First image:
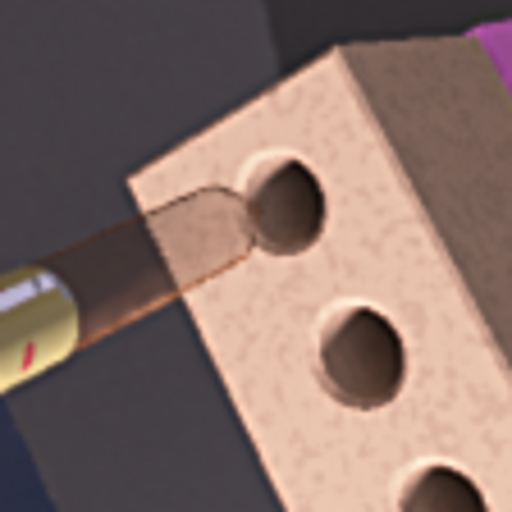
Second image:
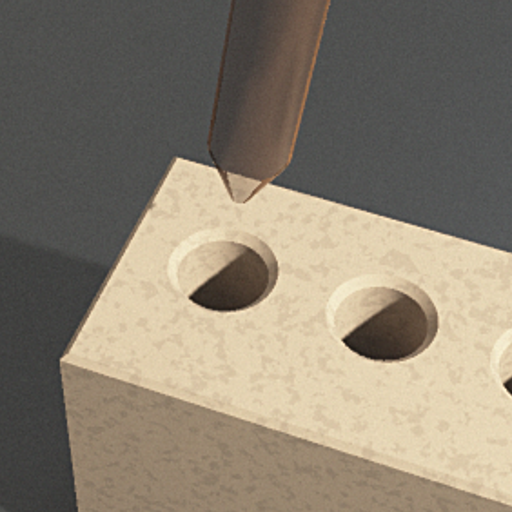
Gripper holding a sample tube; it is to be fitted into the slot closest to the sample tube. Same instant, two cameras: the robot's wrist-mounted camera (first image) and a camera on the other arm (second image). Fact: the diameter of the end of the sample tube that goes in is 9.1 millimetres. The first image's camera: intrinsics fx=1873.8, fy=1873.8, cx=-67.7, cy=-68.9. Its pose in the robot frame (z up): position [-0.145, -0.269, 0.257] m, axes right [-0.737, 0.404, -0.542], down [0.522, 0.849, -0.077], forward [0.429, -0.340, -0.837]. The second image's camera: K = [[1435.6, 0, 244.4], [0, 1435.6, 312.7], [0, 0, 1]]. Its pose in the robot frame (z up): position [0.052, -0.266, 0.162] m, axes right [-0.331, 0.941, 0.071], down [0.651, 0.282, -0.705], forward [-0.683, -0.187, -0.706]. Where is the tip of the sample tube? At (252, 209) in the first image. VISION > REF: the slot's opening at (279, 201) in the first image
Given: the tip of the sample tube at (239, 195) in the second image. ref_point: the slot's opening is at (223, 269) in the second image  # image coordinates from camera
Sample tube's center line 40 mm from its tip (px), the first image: (61, 302)
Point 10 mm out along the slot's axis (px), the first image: (236, 210)
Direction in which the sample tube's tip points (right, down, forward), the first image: [0.59, -0.10, 0.80]
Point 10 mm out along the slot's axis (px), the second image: (224, 211)
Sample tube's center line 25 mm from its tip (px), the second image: (273, 32)
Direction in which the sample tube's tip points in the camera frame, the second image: [-0.13, 0.56, 0.82]
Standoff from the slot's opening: 10.6 mm
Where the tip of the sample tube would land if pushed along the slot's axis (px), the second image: (237, 257)
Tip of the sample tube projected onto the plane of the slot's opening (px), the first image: (298, 200)

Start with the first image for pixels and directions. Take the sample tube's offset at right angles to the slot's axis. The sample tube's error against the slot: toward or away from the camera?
Toward

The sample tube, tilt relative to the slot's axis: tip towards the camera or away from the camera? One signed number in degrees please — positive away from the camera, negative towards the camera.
+1
